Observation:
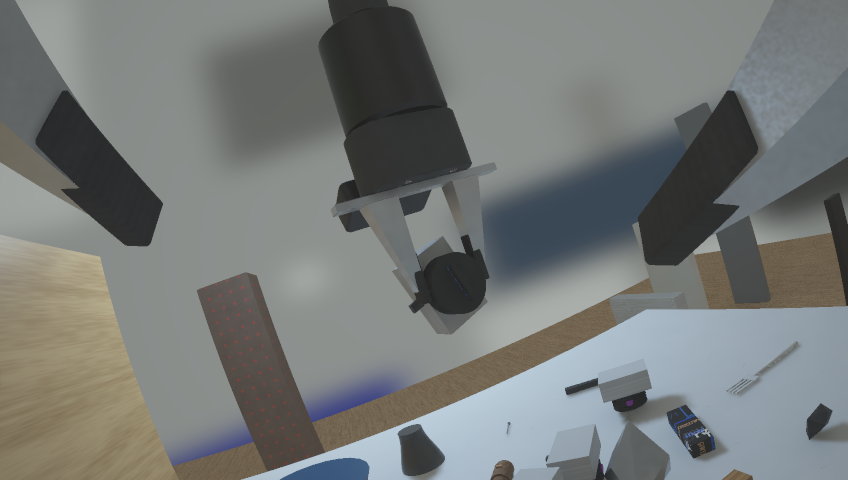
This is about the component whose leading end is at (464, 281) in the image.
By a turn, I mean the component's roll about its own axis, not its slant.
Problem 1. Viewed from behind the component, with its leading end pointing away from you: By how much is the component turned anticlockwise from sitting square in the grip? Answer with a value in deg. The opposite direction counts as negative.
-17
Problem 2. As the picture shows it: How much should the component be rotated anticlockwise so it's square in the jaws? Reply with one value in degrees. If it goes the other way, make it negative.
-17
